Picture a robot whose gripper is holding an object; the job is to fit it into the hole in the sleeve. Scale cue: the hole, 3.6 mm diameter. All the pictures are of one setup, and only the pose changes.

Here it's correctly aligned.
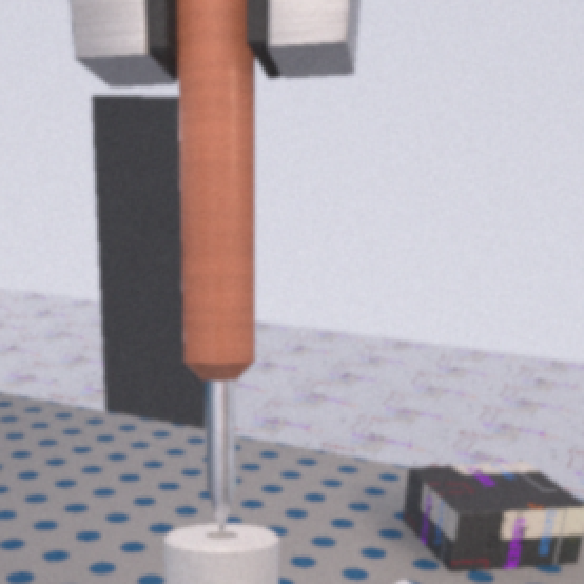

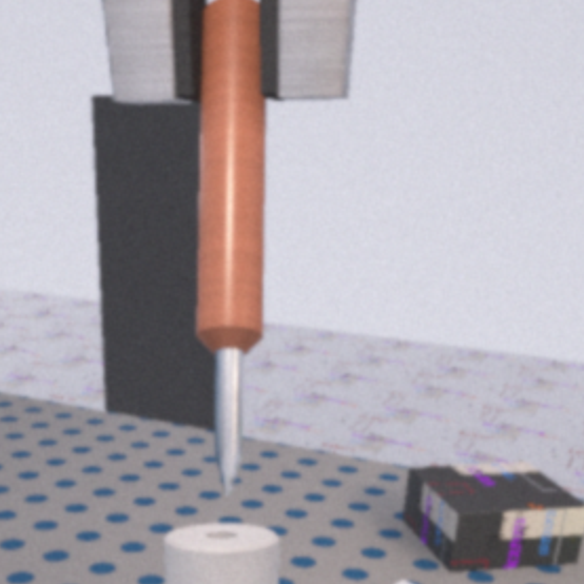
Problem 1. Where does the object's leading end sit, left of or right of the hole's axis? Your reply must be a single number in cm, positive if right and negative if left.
+0.07

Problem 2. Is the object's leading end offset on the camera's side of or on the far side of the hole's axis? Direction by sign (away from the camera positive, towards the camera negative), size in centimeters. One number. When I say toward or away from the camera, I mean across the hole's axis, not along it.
+0.24
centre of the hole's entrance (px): [221, 535]

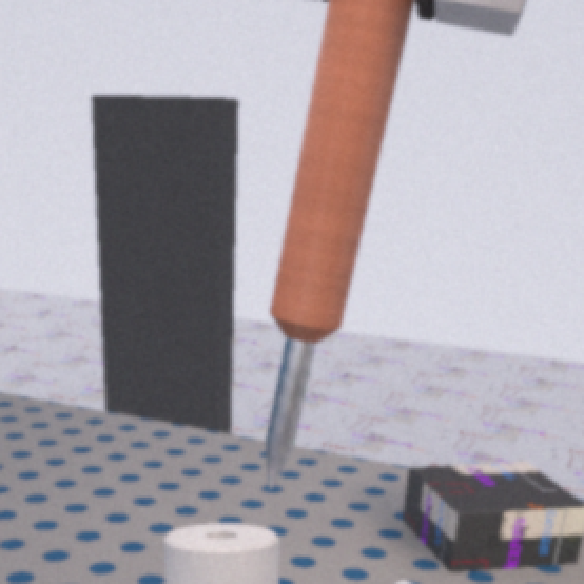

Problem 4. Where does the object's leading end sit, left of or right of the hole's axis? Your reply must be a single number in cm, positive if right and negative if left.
+0.55

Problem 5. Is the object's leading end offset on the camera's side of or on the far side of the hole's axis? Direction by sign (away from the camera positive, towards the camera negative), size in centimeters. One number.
+0.02
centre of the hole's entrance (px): [221, 535]

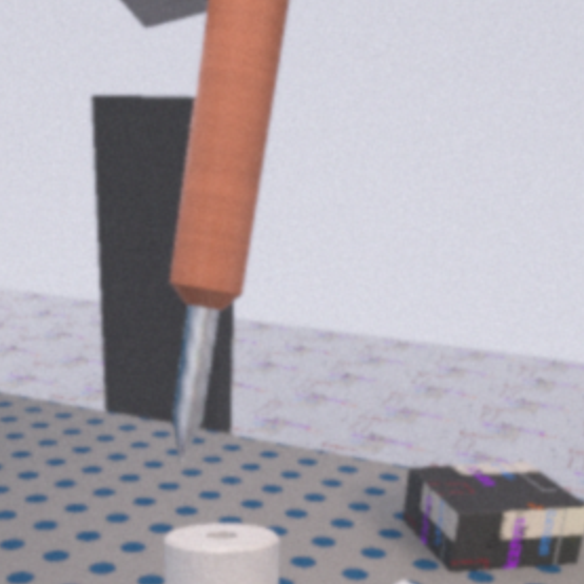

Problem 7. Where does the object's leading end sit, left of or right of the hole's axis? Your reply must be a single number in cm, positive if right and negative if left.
-0.44

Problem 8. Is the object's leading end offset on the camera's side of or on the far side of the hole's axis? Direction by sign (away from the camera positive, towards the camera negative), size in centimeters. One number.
-0.02
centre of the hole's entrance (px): [221, 535]

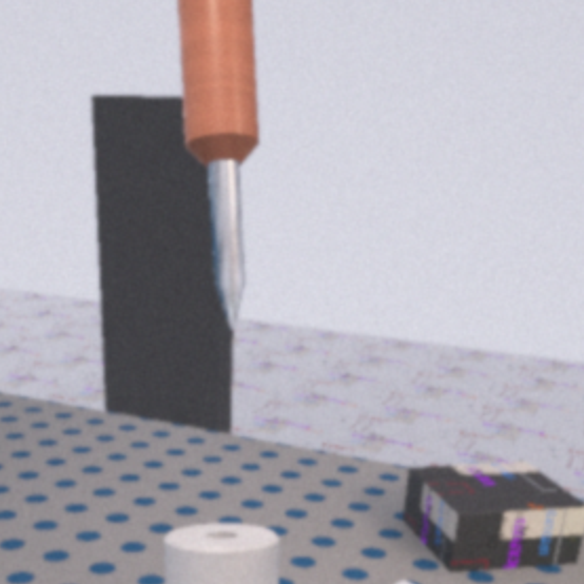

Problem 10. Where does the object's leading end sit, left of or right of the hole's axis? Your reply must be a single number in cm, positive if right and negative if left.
+0.14

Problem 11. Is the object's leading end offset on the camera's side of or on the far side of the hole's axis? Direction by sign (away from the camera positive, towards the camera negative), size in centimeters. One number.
+0.01
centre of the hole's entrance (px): [221, 535]

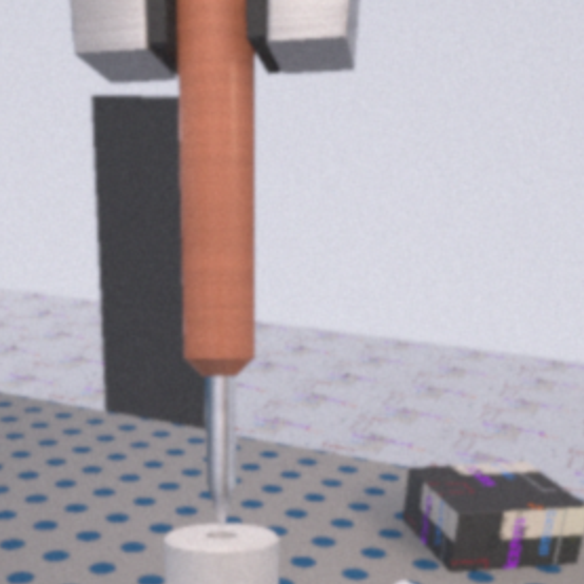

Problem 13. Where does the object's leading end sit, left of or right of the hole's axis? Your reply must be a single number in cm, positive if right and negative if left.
0.00

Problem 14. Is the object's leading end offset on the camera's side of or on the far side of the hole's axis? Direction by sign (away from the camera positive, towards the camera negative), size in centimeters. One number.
0.00
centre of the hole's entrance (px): [221, 535]

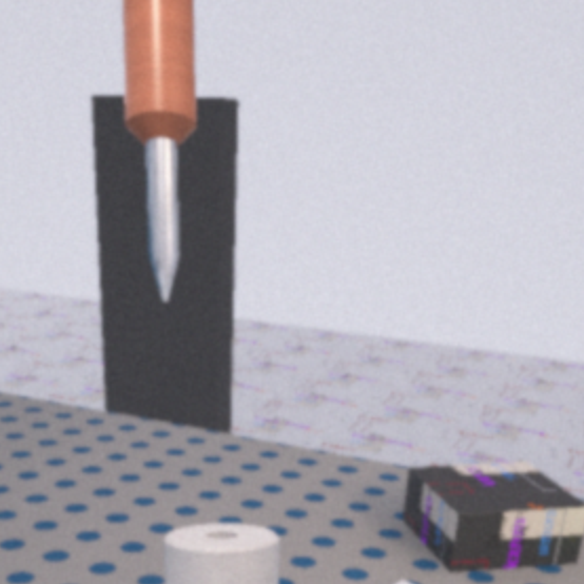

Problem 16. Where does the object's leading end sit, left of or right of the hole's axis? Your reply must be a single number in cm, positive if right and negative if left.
-0.58

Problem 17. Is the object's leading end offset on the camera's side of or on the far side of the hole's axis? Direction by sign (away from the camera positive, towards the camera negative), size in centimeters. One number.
+0.47
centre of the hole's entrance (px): [221, 535]
